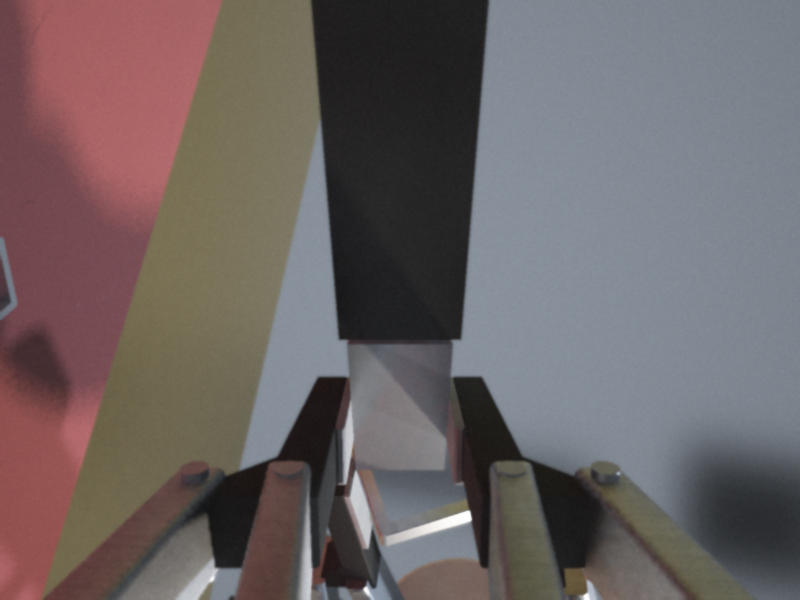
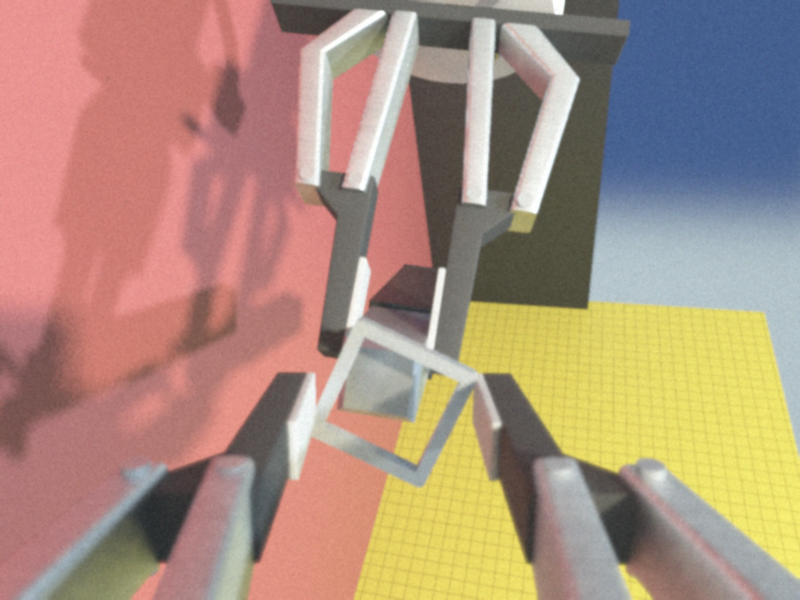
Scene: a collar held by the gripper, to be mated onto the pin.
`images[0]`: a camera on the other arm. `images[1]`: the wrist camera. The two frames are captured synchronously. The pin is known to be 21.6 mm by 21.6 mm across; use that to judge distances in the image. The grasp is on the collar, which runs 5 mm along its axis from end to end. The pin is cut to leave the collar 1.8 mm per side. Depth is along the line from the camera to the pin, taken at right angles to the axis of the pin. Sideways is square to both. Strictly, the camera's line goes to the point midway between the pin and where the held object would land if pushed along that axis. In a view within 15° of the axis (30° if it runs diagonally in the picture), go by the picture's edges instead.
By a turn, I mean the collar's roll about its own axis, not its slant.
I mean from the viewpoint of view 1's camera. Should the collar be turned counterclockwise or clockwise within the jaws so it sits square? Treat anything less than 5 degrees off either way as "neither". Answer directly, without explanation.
Clockwise
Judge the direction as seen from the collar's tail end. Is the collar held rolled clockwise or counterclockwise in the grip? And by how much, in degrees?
Clockwise, 24 degrees
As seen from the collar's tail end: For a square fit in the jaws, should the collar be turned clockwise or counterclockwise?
Counterclockwise
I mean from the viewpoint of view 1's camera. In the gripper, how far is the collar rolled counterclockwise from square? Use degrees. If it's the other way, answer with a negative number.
24
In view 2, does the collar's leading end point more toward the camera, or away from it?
Away
